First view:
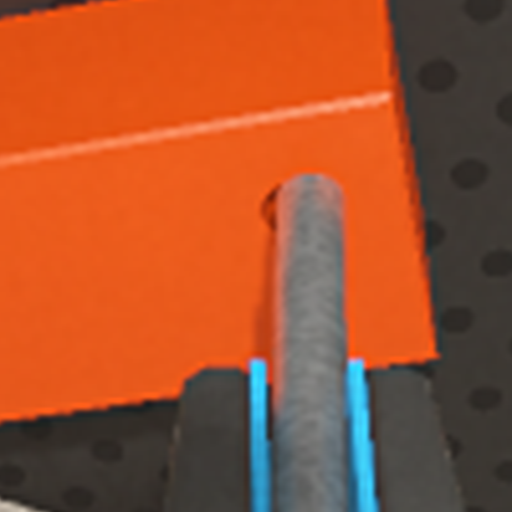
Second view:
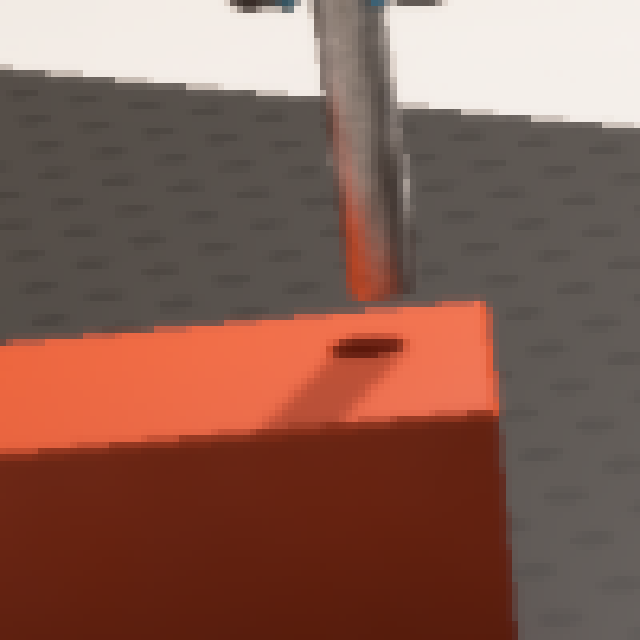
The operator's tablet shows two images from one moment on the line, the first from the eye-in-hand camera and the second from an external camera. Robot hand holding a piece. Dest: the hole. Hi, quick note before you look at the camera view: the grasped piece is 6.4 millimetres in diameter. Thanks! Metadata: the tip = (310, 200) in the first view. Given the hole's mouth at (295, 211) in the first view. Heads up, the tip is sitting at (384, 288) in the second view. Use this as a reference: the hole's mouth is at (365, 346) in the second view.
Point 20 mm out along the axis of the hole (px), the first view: (300, 351)
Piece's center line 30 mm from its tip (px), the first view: (309, 435)
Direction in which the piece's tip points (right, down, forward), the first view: [0.04, -0.74, 0.68]
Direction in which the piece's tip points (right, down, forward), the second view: [0.13, 0.92, 0.37]
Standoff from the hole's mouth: 3.9 mm
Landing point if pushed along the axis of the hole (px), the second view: (388, 331)
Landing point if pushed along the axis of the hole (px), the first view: (309, 175)
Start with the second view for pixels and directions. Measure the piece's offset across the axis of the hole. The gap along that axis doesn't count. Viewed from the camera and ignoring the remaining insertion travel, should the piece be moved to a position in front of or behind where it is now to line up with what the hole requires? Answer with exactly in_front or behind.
in_front
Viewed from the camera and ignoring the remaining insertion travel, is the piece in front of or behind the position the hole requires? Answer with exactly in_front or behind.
behind
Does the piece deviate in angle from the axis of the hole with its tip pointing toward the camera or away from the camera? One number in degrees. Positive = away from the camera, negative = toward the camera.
2
